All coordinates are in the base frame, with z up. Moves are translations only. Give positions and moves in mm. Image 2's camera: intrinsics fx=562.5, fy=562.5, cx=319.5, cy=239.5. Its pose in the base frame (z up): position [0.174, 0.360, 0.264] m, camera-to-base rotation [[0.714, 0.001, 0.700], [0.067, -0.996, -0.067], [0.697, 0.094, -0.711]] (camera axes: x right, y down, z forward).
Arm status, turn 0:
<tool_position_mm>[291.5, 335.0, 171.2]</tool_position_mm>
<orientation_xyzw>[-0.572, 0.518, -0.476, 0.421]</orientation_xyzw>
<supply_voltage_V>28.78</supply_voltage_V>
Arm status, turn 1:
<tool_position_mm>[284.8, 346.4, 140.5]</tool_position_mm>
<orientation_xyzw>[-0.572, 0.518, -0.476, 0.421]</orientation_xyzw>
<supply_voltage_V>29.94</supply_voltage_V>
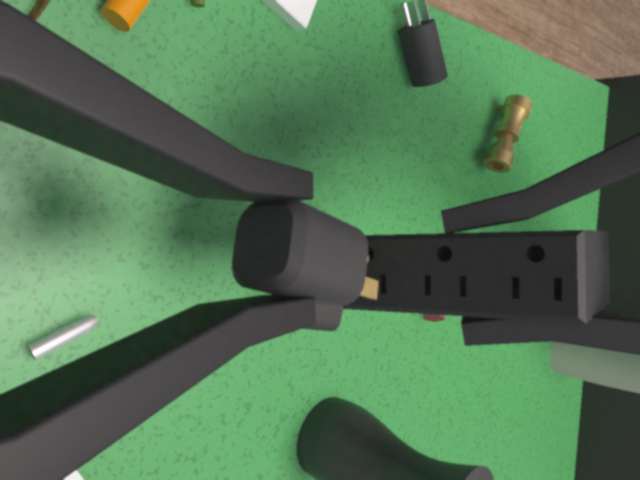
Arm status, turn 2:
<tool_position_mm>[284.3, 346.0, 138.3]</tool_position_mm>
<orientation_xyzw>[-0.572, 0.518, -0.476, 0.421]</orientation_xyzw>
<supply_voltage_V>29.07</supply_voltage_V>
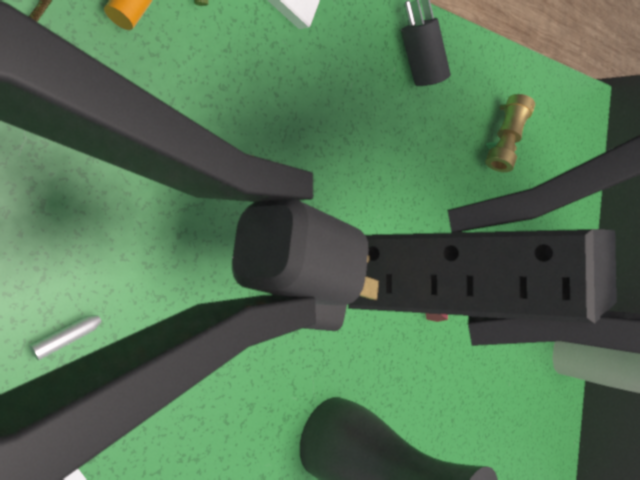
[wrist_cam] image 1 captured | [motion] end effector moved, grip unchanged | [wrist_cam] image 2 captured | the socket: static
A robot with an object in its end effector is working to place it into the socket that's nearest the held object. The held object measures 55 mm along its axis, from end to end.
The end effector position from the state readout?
[284.3, 346.0, 138.3]
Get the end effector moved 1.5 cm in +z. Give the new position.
[284.3, 346.0, 153.3]
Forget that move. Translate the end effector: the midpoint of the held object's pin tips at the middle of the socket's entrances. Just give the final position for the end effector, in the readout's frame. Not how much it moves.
[294.2, 347.4, 135.1]
